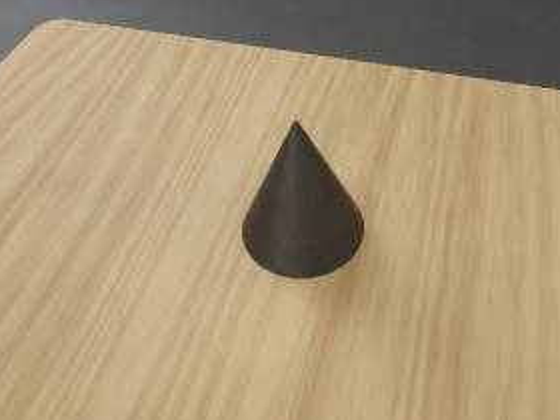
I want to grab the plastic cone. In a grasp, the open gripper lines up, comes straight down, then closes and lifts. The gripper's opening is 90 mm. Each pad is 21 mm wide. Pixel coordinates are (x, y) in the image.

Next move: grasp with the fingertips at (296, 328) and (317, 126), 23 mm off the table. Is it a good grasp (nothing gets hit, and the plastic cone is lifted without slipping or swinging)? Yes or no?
Yes
